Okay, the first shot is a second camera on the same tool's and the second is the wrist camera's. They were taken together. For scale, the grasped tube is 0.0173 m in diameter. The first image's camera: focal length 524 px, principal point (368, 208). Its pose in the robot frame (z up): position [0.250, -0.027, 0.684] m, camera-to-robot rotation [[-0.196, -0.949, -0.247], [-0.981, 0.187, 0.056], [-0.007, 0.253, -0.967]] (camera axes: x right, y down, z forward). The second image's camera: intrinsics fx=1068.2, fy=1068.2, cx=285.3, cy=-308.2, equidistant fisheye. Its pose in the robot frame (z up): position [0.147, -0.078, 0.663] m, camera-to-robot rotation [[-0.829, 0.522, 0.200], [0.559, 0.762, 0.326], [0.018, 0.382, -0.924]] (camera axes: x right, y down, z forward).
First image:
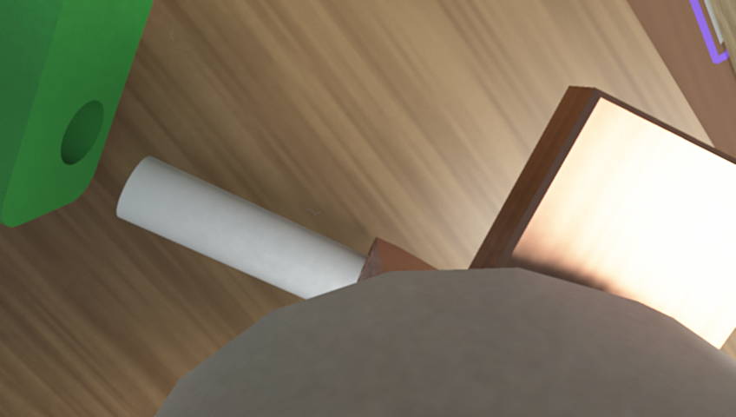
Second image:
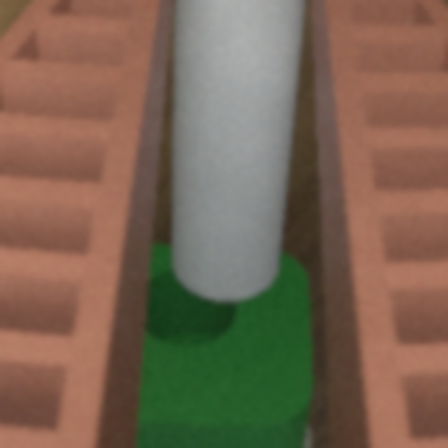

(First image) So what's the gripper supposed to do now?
Tilt the grasped tube's rear end 3 degrees toward the camera, pivoting on its leading end. Move the grasped tube 7.1 mm up in the image and 0.6 mm toward the camera. Then push it straight in.
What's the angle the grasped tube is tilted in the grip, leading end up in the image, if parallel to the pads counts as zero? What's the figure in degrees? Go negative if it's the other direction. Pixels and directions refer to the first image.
2
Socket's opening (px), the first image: (83, 132)
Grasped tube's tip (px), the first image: (135, 186)
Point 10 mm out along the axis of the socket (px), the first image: (121, 149)
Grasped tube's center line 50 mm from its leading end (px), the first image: (314, 267)
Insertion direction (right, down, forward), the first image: [-0.91, -0.41, -0.10]
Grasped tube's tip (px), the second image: (225, 260)
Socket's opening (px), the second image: (186, 306)
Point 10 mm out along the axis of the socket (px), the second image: (184, 274)
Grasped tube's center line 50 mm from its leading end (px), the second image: (238, 27)
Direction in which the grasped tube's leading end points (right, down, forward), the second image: [-0.07, 0.94, 0.34]
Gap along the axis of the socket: 16.9 mm
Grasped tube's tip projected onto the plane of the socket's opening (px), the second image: (225, 316)
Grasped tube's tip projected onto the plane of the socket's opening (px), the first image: (71, 158)
